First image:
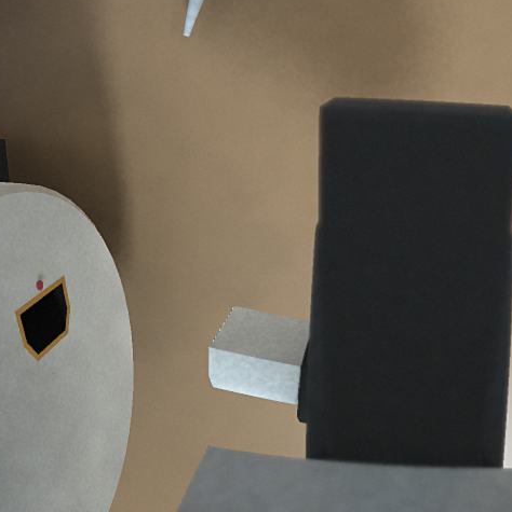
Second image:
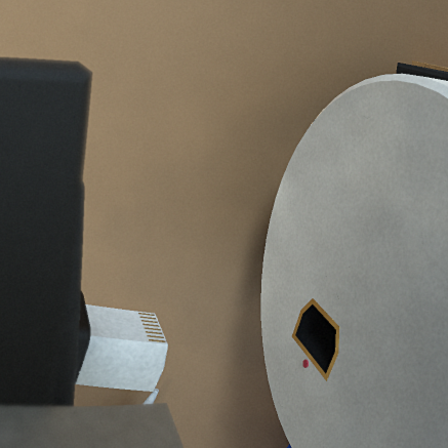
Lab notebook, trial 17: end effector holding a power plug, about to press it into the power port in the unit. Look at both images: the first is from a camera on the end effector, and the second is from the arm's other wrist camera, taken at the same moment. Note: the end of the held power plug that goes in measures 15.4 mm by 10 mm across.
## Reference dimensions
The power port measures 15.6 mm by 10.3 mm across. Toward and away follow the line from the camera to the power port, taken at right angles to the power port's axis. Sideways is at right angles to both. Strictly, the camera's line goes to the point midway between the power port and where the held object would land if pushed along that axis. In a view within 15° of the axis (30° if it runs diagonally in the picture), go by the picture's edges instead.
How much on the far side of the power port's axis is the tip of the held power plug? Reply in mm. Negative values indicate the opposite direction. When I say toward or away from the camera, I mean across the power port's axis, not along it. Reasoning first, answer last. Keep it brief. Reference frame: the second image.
The second image: tip at [154, 348], power port at [317, 335]
The first image: tip at [220, 348], power port at [46, 320]
Let g be the gap along the axis, d the offset away from the second image's camera, and s the offset downward in the second image
s ≈ 0.0 mm
In the second image it looks 32.5 mm out along the axis: 0.81 g + 0.58 d = 32.5
In the first image it looks 0.1 mm across the axis (down is positive): -0.94 d - 0.33 s = 0.1
Solving: g = 40.2 mm, d = -0.1 mm
=> -0.1
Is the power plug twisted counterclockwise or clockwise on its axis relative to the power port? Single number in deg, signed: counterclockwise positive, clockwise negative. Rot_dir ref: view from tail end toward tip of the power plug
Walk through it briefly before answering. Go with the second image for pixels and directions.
Across its tip, its midline runs from [146, 367] to [162, 328]
Matched to the power port, that would run from [146, 367] to [162, 328]
So it's rolled about 0°
=> 0
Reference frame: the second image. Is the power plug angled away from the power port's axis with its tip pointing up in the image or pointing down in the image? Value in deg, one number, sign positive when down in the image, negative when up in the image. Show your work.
Tip at [154, 348]
10 mm back along its center line: [107, 343]
If it were straight, that would be at [105, 349]
The difference has a component of 6.3 px up in the image
At about 5.0 px/mm, that's 6.3 / 5.0 = 1.3 mm
Its tail end leans asin(1.3 / 10) = 7° that way, so its tip points down in the image
=> 7
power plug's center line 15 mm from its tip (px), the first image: [300, 364]
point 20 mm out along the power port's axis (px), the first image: [126, 334]
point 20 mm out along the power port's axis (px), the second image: [242, 343]
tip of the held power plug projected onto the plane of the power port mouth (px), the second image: [317, 335]
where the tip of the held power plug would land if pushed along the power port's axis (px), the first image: [46, 320]
